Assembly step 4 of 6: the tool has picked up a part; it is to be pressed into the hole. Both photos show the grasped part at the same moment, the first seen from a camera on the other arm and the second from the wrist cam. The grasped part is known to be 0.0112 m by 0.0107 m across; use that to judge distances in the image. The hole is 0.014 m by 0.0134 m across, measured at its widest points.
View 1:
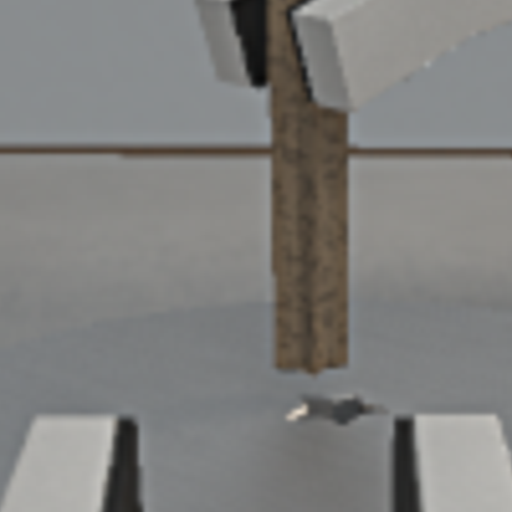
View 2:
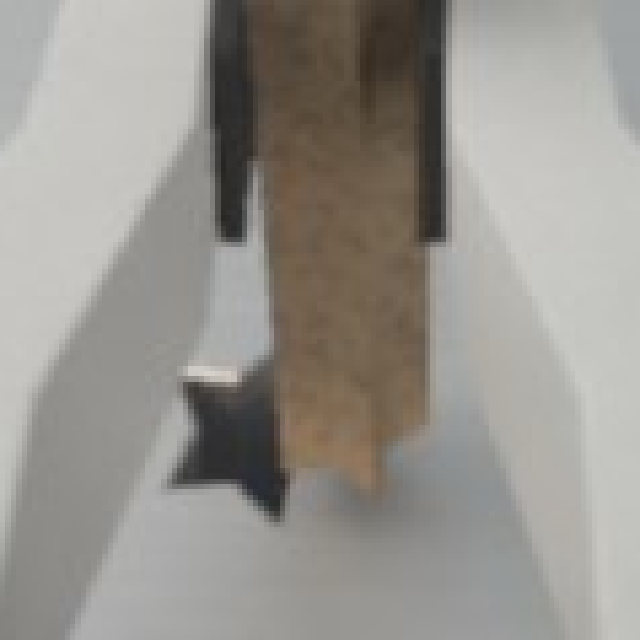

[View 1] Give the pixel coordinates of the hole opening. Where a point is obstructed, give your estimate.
[336, 408]
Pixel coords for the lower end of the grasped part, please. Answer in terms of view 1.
[310, 365]
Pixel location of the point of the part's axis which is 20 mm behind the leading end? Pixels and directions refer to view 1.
[308, 238]
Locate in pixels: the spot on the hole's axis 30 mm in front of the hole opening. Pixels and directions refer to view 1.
[334, 207]
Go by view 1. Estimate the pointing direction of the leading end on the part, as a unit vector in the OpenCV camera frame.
[0.01, 0.96, 0.29]
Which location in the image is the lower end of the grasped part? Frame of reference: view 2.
[350, 429]
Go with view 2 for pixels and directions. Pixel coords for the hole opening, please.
[252, 429]
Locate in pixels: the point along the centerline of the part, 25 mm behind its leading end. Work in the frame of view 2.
[341, 251]
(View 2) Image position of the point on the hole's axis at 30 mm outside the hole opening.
[258, 243]
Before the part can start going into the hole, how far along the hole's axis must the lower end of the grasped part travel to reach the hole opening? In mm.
5 mm
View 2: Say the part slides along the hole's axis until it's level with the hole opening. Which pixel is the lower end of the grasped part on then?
[348, 454]
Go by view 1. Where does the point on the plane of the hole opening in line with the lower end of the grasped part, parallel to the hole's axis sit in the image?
[310, 395]
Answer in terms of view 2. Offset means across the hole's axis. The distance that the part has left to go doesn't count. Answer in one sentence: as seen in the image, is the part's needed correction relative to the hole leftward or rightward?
Its needed correction is leftward.
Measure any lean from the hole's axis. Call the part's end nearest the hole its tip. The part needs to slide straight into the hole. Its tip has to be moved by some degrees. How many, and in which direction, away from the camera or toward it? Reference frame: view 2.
3 degrees, away from the camera.
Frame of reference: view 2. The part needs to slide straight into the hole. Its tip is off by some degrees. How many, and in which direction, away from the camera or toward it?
3 degrees, toward the camera.
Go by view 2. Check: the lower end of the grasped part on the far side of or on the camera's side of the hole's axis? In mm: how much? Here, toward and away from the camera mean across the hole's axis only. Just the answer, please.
camera's side, 1 mm
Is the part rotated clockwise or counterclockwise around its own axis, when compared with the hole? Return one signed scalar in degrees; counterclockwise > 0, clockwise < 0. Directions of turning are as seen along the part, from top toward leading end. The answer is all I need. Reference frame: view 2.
0
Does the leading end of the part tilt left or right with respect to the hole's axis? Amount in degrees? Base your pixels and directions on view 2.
right, 4 degrees
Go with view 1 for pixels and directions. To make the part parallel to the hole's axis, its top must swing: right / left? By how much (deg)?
0 degrees
